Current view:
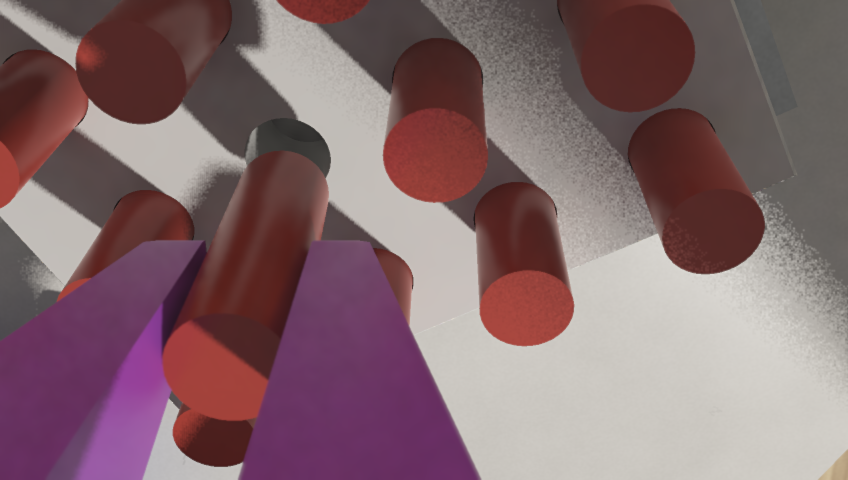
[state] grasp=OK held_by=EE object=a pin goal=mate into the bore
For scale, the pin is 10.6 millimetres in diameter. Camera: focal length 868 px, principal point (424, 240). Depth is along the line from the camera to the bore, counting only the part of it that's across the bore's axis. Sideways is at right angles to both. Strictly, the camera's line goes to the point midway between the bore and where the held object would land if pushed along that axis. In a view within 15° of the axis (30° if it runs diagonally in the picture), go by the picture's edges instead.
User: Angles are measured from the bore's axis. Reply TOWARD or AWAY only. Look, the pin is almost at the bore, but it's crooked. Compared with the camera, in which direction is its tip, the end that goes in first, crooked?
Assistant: AWAY

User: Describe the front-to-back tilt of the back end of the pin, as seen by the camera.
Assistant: Leaning toward the camera

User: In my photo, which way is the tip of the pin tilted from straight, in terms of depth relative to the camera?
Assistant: Away from the camera

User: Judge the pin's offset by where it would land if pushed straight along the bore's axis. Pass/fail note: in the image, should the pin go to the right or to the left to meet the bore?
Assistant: To the left

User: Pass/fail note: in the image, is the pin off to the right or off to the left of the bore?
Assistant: Off to the right
